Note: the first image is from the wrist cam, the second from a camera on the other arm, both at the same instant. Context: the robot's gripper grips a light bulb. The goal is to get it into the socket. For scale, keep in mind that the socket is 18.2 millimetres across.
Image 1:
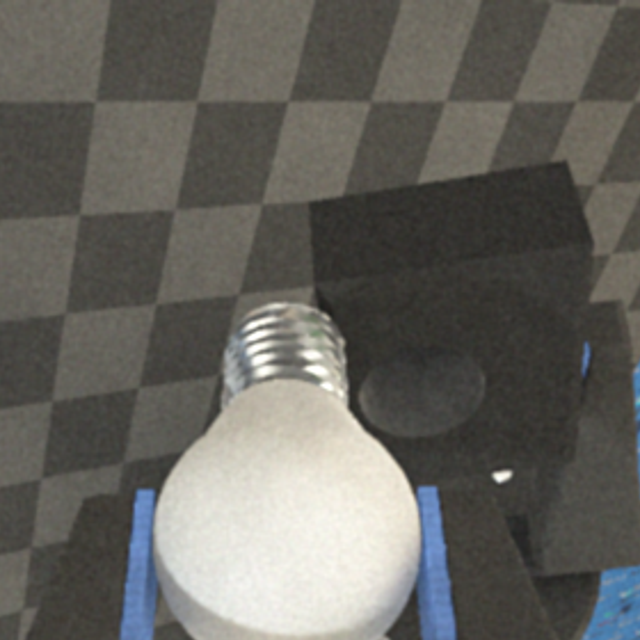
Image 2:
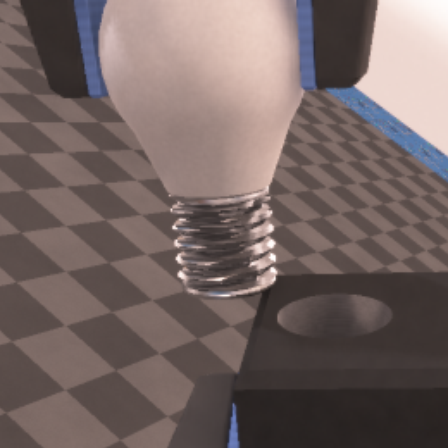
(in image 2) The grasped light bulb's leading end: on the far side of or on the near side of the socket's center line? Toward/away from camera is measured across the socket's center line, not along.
far side

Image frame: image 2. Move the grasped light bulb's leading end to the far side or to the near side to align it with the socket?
near side

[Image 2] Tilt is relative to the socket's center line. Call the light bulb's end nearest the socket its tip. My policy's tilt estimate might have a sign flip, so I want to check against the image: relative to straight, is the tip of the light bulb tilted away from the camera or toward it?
The tip is tilted toward the camera.

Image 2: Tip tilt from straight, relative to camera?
2° toward the camera.
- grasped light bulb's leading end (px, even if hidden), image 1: (284, 346)
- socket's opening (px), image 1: (422, 393)
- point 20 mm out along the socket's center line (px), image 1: (437, 494)
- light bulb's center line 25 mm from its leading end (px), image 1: (285, 472)
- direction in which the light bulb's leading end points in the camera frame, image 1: [0.04, -0.76, 0.65]
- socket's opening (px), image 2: (334, 314)
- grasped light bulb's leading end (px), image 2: (229, 285)
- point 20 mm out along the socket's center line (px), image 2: (331, 187)
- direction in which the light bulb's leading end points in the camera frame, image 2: [0.05, 0.89, 0.45]
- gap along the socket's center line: 0 mm
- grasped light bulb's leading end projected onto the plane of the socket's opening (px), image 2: (229, 287)
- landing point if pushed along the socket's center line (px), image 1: (284, 344)

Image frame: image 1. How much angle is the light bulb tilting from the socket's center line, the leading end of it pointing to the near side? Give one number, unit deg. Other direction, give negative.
-2

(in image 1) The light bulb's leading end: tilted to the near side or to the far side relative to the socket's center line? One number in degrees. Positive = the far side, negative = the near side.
+2
